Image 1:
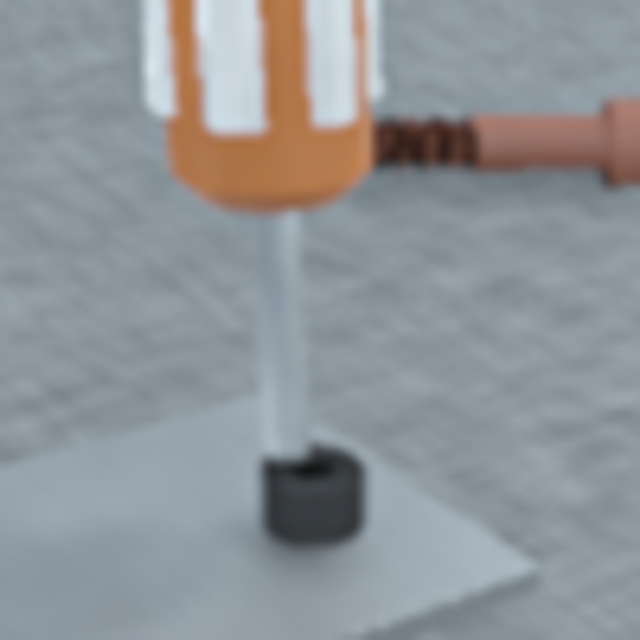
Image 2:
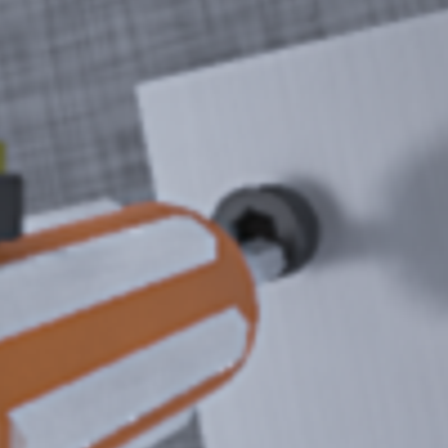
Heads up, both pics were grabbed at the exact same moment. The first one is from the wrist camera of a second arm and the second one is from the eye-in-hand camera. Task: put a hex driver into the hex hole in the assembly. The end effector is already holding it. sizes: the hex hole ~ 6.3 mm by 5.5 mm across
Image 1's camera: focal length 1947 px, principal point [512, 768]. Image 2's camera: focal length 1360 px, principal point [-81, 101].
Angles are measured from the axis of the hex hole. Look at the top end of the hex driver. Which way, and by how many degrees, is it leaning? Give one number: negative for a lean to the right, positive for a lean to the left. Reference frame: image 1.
+1.9°
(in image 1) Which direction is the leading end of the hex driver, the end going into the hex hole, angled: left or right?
right
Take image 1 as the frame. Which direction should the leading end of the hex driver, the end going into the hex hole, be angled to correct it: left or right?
left
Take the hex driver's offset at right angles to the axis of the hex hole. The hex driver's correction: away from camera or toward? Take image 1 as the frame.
Toward the camera.
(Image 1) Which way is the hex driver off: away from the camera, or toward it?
away
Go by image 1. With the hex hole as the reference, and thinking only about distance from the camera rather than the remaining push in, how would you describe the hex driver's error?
Further from the camera than the target
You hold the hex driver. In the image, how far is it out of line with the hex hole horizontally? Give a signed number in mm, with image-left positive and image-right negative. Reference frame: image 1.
+3.0 mm
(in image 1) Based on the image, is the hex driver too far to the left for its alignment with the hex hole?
Yes
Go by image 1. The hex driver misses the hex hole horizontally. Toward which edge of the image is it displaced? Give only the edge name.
left
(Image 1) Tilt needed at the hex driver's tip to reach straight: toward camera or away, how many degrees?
Away, 2.5°
